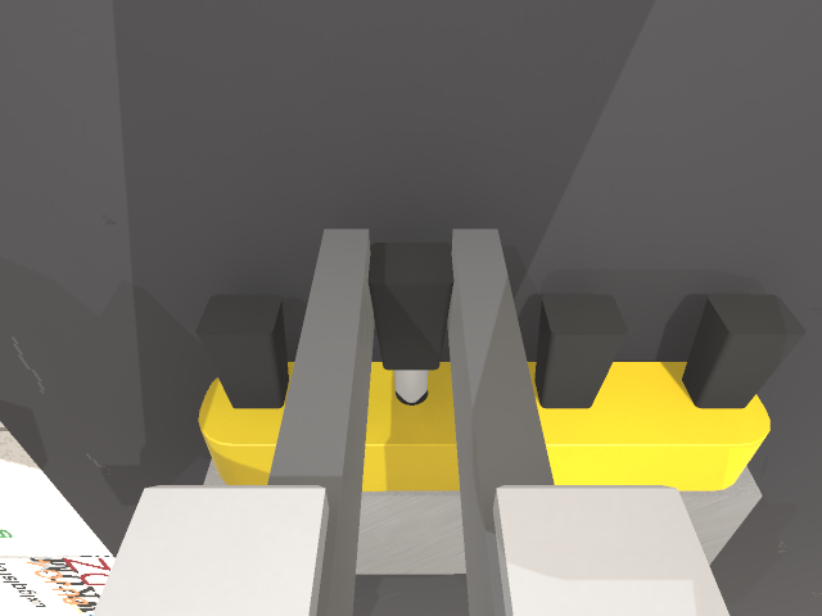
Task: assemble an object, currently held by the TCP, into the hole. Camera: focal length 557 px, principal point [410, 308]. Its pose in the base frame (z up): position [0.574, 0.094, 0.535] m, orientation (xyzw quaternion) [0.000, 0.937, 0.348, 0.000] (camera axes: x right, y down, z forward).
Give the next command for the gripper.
Swing the object's back end 2 degrees farther from the camera, pivoting on its tip. Move the object 1 mm farther from the camera. Then guide it straight in.
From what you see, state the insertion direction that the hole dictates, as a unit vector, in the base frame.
[0.00, 1.00, 0.00]
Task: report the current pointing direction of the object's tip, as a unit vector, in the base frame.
[0.00, 1.00, -0.04]
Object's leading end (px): [411, 396]
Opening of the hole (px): [411, 392]
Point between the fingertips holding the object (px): [410, 280]
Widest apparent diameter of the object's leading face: 15 px
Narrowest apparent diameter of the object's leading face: 12 px
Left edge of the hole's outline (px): [395, 392]
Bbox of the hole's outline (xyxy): [395, 380, 428, 405]
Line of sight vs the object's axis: 38 degrees
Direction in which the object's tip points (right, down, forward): [0.00, 0.73, 0.68]
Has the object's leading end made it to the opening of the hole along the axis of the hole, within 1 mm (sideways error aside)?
Yes
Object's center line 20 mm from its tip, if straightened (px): [411, 333]
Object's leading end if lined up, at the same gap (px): [411, 391]
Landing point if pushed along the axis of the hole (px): [411, 397]
